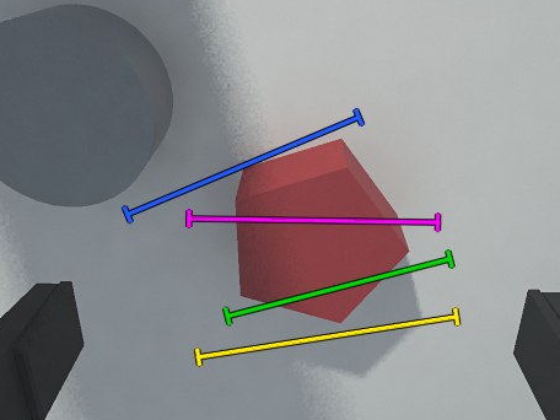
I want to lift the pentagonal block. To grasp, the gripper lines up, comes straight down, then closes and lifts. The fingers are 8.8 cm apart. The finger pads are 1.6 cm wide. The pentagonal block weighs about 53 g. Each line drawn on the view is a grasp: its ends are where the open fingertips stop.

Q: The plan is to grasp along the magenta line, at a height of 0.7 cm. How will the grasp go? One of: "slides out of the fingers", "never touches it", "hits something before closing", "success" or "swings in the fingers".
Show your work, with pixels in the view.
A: Open fingertips: (189, 218) and (437, 222)
Way in: clear.
The fingers overlap it by 1.9 cm from their tips.
Width at the pads: 5.5 cm
Once gripped, the pads press on it head-on.
Weight: about 53 g
Center of mass: (313, 231), 0.3 cm horizontally from the middle of where it's gripped
The pads can hold that.
Answer: success
